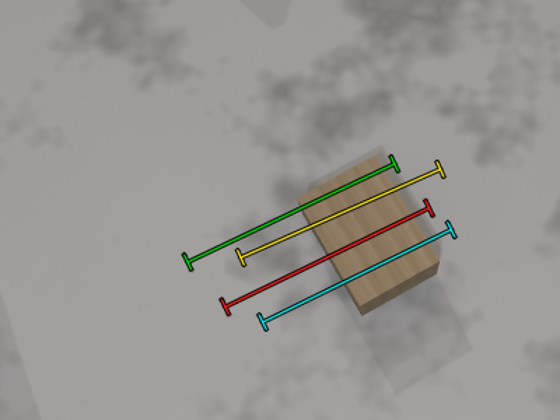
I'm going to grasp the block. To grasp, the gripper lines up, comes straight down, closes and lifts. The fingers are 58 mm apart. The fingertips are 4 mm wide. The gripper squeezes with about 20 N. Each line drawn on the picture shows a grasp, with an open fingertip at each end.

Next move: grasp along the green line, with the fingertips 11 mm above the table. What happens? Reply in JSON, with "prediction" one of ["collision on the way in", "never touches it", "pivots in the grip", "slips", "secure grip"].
{"prediction": "slips"}
